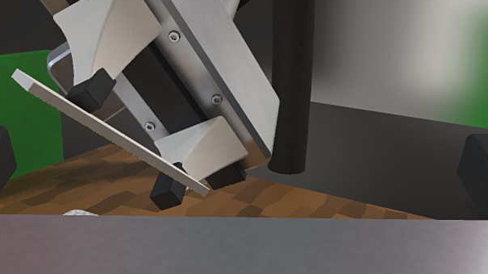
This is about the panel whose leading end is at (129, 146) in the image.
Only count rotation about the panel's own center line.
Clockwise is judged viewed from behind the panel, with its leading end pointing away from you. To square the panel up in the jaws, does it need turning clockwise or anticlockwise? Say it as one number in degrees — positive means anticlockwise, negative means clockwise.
17.2

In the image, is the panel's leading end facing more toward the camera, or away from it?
toward
